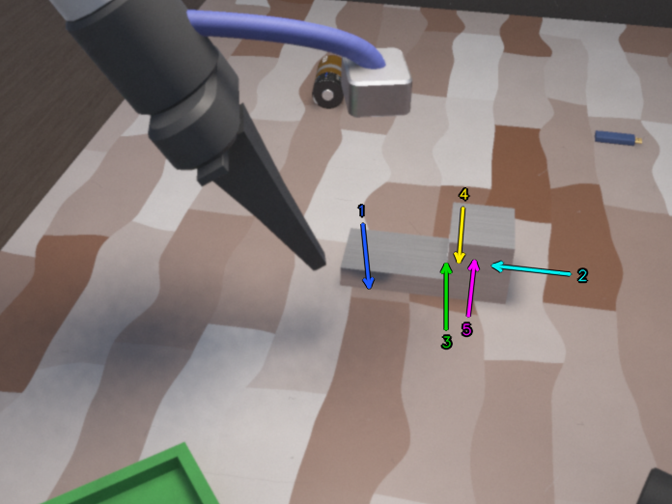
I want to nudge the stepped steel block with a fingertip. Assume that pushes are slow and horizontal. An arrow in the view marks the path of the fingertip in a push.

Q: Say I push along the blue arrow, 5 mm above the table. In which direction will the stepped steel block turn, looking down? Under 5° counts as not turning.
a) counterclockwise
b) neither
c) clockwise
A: a
